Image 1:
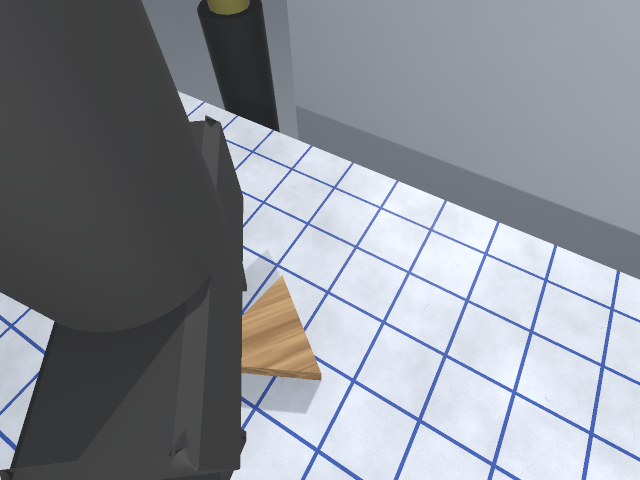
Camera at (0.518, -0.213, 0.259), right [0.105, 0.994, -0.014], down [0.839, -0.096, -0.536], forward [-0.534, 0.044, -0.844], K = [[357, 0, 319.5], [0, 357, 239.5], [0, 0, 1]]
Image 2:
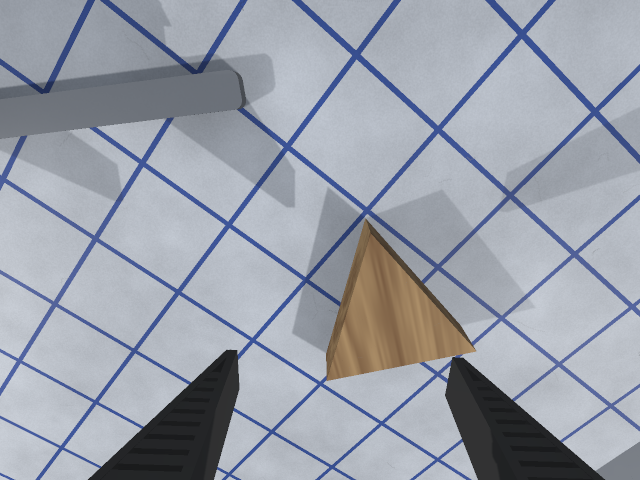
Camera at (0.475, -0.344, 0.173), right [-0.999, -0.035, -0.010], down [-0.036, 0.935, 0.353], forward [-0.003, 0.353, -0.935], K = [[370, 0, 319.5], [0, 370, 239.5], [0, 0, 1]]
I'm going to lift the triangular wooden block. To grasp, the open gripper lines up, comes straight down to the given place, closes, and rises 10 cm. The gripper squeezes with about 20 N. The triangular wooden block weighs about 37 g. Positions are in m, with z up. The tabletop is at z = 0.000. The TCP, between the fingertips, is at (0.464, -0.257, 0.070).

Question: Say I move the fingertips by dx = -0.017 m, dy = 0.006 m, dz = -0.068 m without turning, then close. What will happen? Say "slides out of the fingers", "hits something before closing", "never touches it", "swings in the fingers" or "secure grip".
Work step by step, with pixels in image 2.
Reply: Open fingertips: (300, 292) and (438, 296)
Their height above the table: 0.003 m
Way in: a finger hits the triangular wooden block at (453, 331).
Answer: hits something before closing
